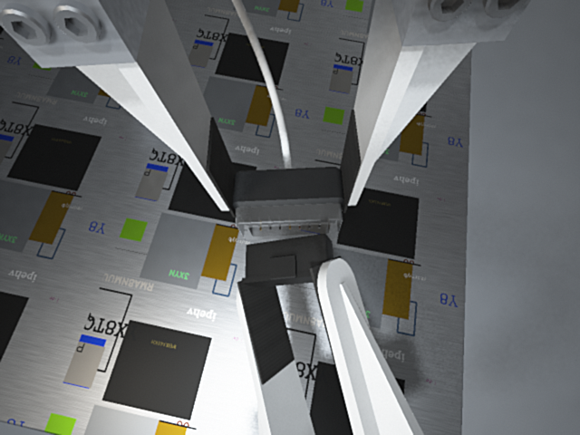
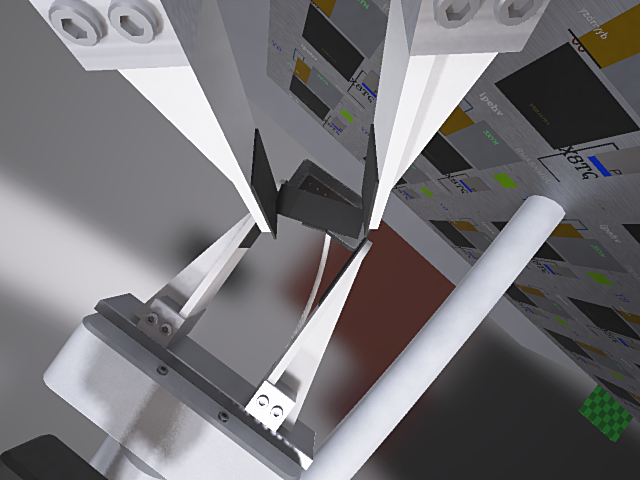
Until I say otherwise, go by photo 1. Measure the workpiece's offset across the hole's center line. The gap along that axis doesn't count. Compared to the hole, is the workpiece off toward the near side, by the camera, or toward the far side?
Toward the near side, 6.7 mm.
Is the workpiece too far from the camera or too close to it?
Too close to the camera, by 6.7 mm.
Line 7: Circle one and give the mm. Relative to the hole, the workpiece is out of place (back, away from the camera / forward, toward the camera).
Forward, toward the camera, 6.7 mm
